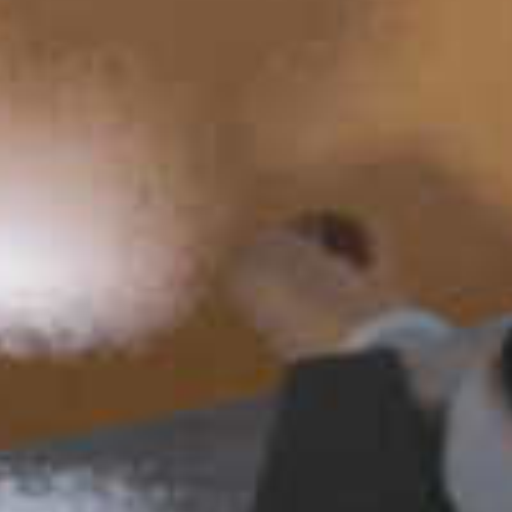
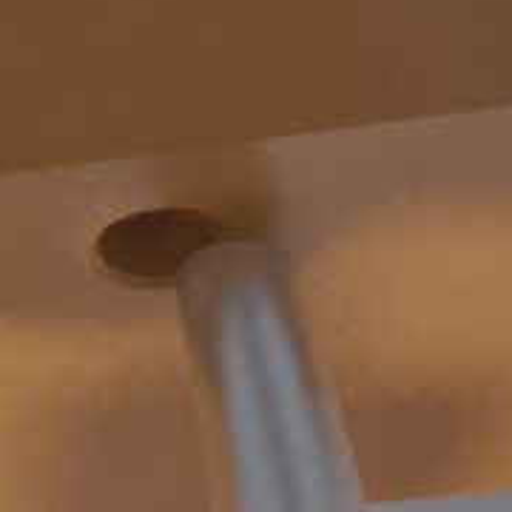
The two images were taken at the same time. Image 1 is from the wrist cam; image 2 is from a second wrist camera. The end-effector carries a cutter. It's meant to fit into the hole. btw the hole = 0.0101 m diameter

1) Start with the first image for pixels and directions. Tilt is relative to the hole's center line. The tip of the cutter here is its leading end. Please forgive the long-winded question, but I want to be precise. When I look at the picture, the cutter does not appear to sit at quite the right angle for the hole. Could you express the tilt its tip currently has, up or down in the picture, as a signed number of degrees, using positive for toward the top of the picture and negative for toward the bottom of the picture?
+5°
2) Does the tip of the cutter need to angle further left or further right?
Further right
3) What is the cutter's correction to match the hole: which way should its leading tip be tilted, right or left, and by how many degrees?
Right, 3 degrees
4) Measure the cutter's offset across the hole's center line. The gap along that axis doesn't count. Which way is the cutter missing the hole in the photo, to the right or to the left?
It's missing it to the left.
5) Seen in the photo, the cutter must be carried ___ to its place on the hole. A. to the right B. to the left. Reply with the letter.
A
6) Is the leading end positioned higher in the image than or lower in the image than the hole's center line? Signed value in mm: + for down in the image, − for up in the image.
0.1
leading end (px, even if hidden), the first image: [271, 269]
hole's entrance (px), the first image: [323, 261]
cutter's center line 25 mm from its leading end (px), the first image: [332, 320]
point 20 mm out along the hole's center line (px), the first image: [364, 282]
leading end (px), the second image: [236, 270]
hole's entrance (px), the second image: [161, 250]
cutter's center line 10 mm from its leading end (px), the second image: [263, 392]
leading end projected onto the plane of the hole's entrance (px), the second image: [230, 248]
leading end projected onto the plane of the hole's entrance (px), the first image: [268, 267]
